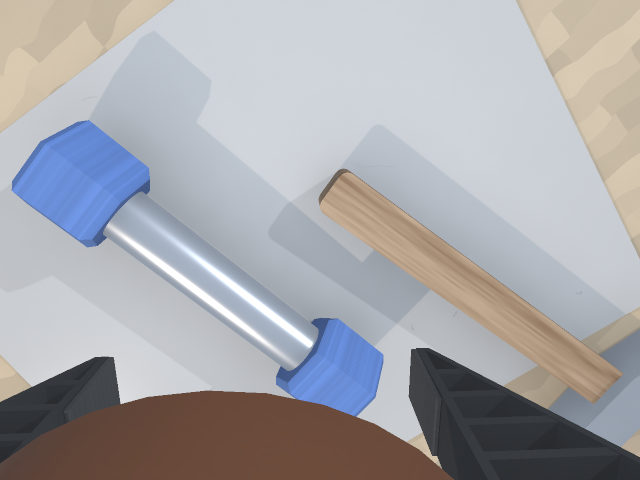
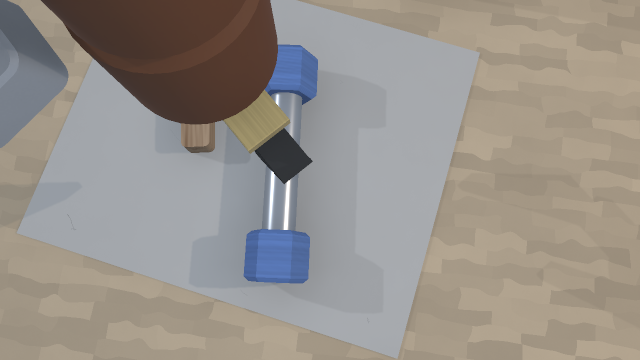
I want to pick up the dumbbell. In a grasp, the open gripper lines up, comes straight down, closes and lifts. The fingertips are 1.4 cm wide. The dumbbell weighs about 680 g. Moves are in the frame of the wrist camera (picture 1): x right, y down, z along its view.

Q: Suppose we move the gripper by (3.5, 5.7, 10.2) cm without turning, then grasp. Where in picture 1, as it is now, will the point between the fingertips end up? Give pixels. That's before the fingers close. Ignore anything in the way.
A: (363, 426)

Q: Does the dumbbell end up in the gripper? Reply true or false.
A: false

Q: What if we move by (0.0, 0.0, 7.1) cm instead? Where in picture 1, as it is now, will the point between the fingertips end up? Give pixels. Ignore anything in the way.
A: (287, 321)

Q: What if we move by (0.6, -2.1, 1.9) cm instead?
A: (294, 285)

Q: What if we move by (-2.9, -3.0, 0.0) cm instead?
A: (149, 258)
